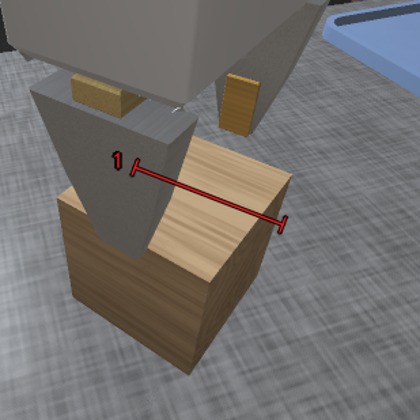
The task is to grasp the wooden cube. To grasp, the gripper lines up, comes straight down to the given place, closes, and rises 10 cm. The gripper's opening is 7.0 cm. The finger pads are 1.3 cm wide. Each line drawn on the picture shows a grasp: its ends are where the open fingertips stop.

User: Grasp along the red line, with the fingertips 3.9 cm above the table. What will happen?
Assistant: It's held firmly, and lifts cleanly.
